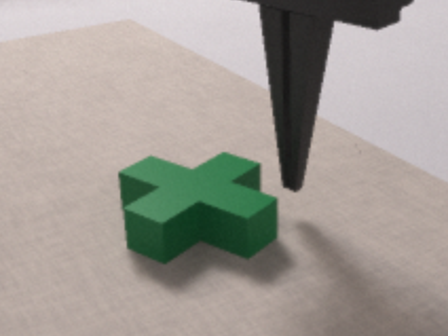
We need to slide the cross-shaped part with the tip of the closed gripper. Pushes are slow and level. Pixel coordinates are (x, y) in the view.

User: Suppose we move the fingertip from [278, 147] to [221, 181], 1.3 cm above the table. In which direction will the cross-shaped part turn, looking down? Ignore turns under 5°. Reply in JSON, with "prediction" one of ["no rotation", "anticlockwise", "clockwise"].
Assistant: {"prediction": "no rotation"}
